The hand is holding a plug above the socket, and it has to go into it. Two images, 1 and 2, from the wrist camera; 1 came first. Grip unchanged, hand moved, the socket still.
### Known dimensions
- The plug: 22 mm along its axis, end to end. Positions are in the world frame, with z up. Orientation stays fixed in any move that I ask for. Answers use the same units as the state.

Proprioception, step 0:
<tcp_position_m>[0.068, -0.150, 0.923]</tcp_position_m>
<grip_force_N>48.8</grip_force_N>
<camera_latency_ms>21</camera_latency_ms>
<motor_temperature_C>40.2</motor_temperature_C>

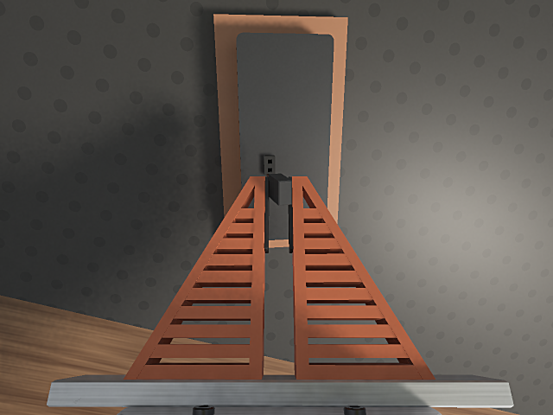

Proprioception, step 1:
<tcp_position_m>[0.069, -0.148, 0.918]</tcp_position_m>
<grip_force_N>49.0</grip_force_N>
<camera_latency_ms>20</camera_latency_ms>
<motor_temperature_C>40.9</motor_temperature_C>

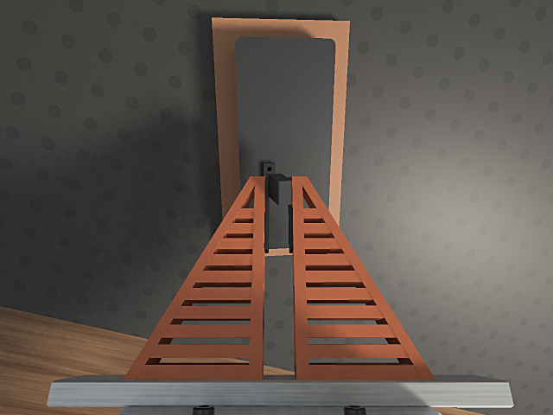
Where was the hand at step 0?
[0.068, -0.150, 0.923]
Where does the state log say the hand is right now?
[0.069, -0.148, 0.918]
